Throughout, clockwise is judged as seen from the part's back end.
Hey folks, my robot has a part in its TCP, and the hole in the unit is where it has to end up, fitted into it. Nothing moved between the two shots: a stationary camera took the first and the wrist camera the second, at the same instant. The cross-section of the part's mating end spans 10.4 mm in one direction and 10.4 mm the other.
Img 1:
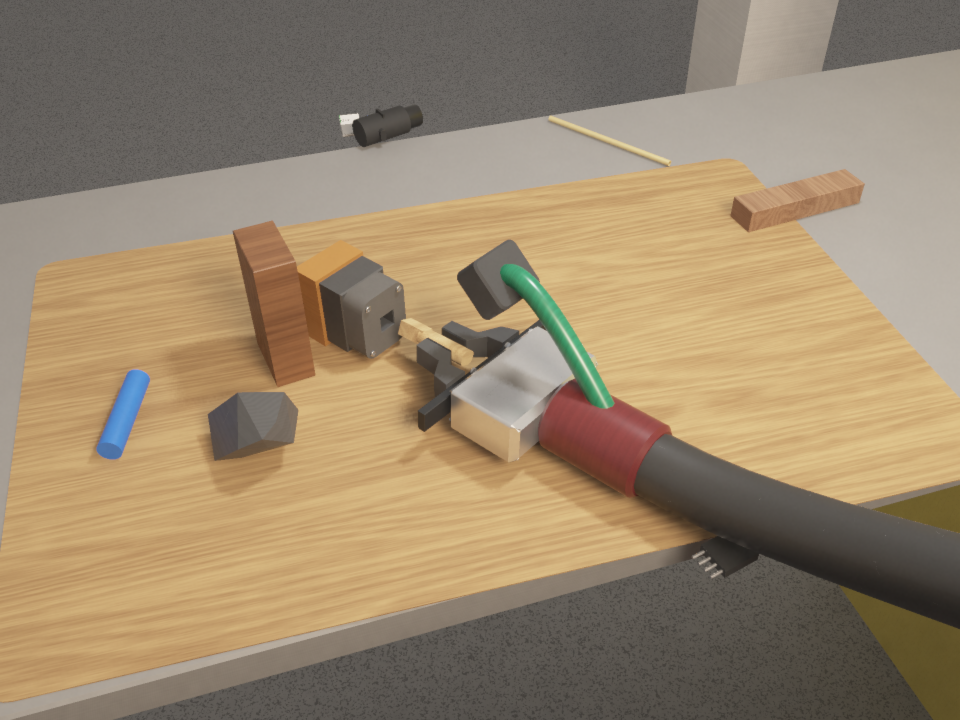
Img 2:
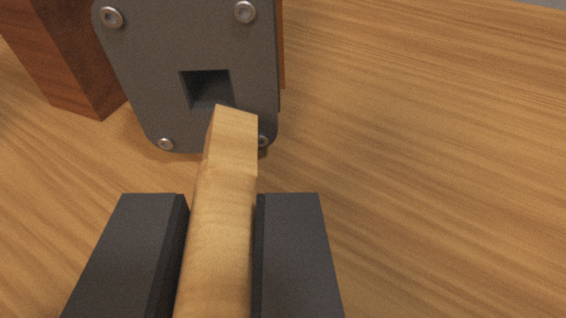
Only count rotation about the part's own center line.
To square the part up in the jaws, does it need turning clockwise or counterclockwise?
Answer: counterclockwise

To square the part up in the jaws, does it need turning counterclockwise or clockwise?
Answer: counterclockwise
